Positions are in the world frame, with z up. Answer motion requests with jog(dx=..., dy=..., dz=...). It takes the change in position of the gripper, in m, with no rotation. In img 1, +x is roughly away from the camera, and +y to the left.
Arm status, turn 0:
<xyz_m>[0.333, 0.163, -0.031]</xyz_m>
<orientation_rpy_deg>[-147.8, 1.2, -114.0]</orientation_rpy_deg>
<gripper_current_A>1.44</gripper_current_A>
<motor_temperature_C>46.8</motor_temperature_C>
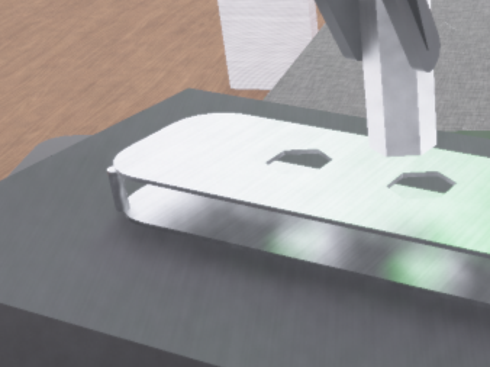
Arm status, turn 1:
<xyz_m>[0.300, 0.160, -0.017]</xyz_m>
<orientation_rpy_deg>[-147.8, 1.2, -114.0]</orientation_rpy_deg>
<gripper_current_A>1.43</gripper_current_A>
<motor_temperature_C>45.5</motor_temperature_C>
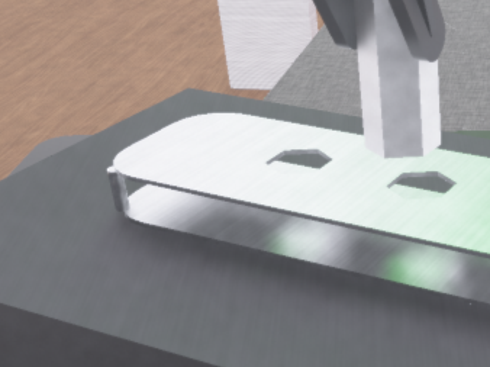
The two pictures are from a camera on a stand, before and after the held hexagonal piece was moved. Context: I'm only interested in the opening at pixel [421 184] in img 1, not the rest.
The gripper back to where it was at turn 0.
jog(dx=0.033, dy=0.003, dz=-0.014)
